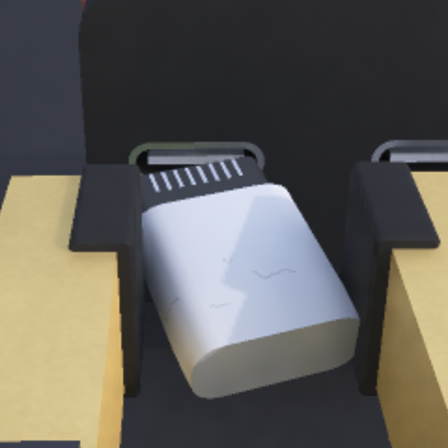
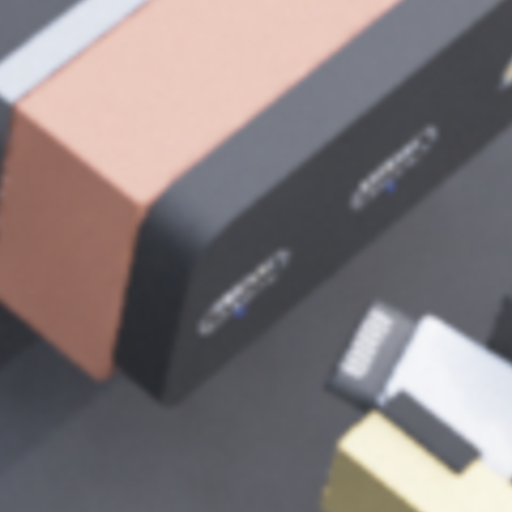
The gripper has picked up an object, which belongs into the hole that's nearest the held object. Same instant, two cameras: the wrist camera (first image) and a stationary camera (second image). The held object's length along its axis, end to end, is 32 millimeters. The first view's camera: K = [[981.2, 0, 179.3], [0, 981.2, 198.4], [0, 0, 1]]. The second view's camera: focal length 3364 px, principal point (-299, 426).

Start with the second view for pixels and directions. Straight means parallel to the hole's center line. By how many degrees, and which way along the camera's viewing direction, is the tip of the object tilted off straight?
20° toward the camera
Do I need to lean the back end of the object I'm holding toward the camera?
Yes.
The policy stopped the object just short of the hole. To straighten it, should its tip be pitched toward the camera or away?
Its tip should be pitched away from the camera.
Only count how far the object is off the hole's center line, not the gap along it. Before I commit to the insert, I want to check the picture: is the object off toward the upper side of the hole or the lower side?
It's off toward the upper side in the picture.
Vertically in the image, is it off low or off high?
High
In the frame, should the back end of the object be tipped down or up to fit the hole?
down
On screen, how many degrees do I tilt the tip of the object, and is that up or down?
8°, up
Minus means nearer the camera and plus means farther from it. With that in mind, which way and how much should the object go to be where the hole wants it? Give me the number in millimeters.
+8.3 mm
